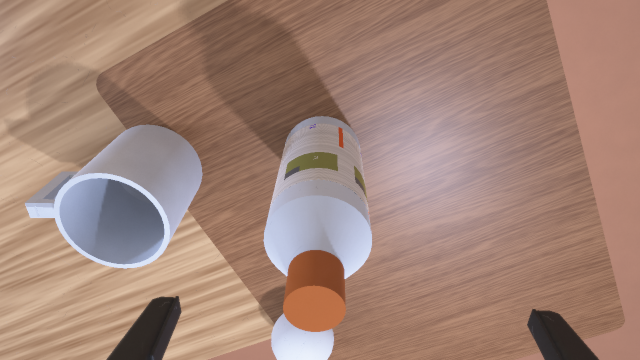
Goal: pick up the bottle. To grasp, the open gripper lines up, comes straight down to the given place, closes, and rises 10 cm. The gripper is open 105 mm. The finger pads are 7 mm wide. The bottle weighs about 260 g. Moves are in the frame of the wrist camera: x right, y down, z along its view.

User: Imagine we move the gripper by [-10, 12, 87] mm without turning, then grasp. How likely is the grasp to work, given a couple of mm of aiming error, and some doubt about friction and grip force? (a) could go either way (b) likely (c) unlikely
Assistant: a

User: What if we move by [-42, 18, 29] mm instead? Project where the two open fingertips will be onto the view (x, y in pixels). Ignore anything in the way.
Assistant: [92, 331] and [377, 342]

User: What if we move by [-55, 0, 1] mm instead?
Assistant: [0, 303] and [345, 315]

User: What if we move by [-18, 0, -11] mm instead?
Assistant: [102, 315] and [483, 329]

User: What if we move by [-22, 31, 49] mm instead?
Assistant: [165, 345] and [418, 355]

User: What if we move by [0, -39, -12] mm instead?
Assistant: [166, 175] and [551, 188]

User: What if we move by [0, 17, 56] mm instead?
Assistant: [221, 306] and [466, 315]
